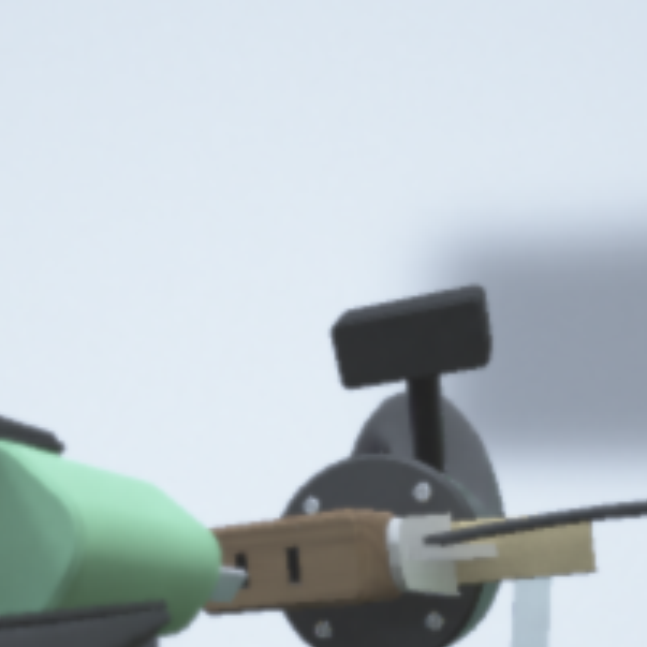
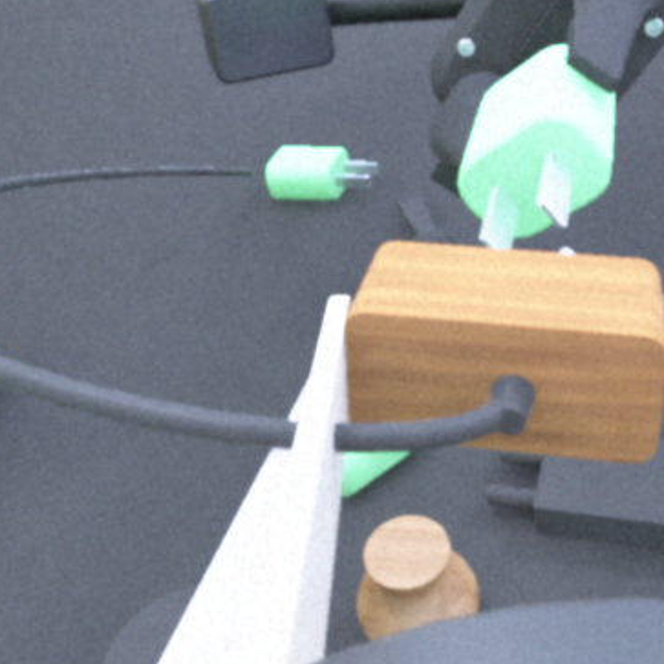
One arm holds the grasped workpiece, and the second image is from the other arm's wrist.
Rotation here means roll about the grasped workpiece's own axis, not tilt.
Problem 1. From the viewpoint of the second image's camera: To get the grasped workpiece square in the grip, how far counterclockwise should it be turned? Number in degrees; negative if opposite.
+18
